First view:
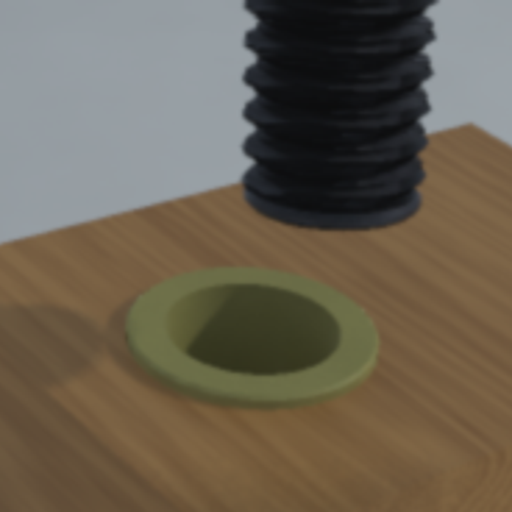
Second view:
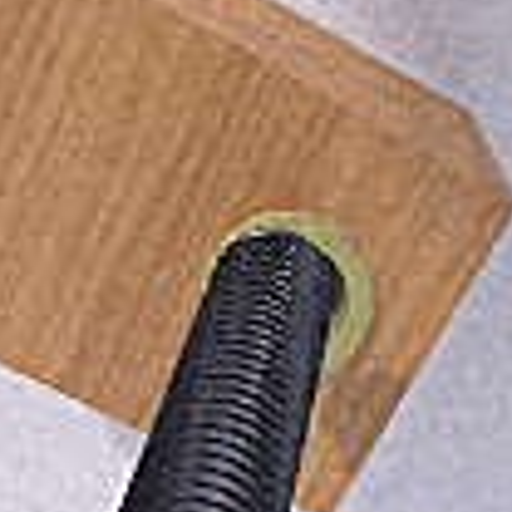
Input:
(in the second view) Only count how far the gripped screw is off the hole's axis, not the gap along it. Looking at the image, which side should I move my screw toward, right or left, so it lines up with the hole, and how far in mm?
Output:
Right, 2 mm
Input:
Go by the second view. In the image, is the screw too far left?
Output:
Yes
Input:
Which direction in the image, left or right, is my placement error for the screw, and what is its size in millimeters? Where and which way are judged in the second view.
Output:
Left, 2 mm
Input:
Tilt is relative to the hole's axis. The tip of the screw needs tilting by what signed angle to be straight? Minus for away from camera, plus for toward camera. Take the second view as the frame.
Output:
-6°
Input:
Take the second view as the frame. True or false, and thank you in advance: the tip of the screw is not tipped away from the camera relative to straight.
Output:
True
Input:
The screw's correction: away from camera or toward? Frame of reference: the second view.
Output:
Away from the camera.
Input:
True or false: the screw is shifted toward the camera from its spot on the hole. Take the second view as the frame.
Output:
True
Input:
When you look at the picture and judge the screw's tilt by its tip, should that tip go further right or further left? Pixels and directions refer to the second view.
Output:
The tip should go further left.
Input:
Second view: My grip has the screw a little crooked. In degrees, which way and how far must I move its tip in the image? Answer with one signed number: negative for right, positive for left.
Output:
6°
